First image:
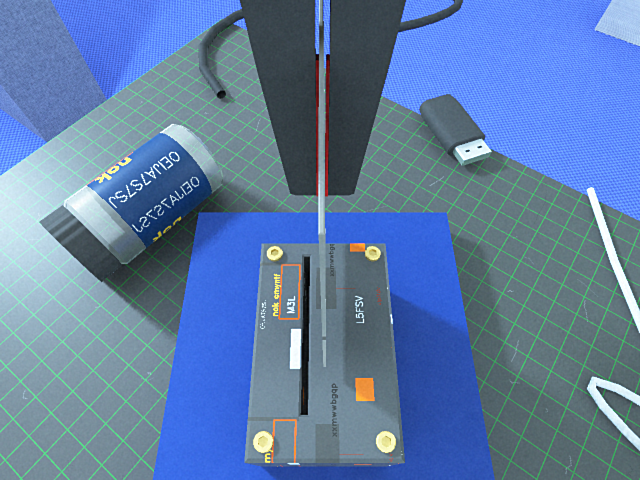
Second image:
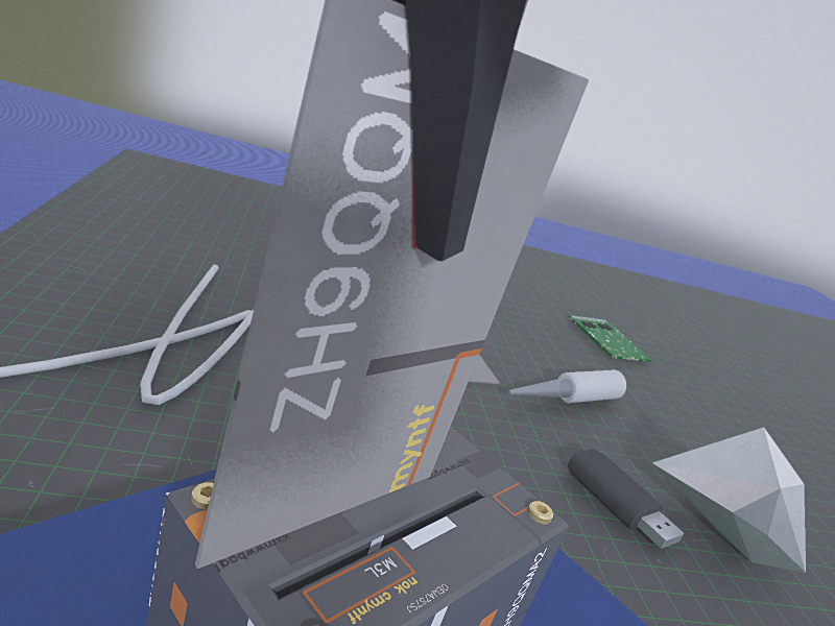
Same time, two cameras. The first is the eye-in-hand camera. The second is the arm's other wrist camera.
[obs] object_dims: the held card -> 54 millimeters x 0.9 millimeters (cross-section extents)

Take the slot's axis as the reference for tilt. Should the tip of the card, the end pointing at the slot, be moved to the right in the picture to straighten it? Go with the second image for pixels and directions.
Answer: Yes

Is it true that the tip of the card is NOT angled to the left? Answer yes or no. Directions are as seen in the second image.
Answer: no

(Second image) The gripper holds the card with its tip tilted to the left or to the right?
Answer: The tip is tilted to the left.

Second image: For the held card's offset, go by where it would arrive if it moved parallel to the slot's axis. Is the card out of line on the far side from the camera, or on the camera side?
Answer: On the camera side, 6 mm.

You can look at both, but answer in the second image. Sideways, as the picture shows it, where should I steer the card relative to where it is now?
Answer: Further right
